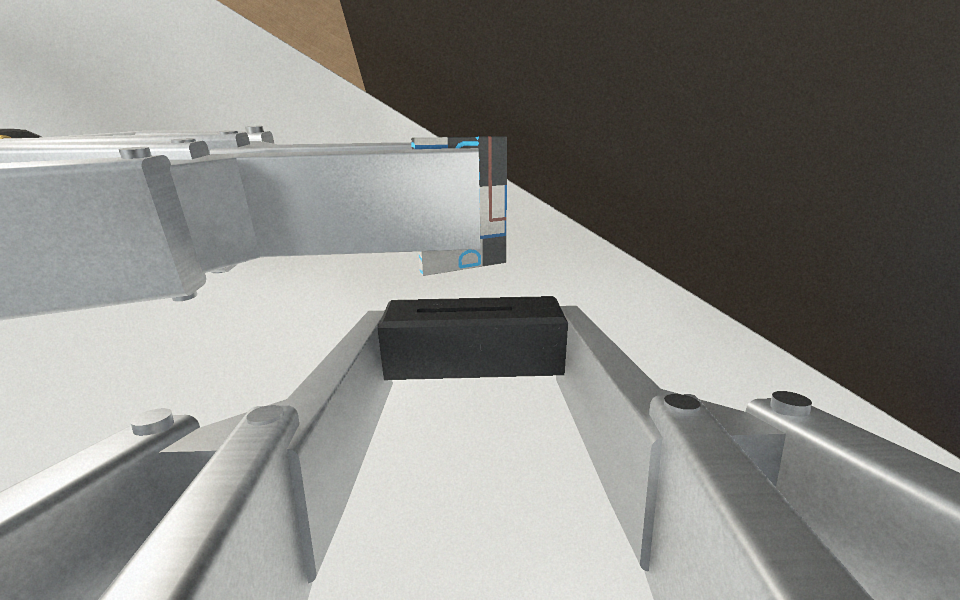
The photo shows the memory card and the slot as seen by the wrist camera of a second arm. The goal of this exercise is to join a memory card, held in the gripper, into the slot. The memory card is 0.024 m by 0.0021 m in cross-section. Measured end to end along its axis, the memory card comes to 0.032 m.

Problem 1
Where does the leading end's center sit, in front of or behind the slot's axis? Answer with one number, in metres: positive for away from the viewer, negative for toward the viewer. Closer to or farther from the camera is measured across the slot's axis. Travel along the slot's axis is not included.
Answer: 0.0068

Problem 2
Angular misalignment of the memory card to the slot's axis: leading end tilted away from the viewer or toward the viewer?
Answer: Toward

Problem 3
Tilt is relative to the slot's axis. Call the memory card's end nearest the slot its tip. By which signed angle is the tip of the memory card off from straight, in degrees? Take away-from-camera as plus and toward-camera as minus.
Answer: -3°

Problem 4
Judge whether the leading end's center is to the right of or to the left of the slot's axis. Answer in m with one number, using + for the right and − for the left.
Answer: 0.0003

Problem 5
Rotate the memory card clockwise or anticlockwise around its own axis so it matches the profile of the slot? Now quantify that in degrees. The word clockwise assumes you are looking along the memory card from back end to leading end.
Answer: 27° clockwise

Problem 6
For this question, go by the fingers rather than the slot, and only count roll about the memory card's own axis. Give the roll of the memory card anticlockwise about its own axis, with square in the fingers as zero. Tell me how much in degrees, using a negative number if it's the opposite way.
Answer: 27
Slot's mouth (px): (464, 309)
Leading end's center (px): (464, 268)
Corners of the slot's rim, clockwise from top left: (417, 308), (512, 306), (513, 310), (416, 312)
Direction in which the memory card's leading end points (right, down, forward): [0.01, 0.94, 0.35]
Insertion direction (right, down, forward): [0.02, 0.91, 0.40]
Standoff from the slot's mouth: 0.0087 m
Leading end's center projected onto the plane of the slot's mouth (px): (465, 299)
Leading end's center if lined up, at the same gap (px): (463, 277)
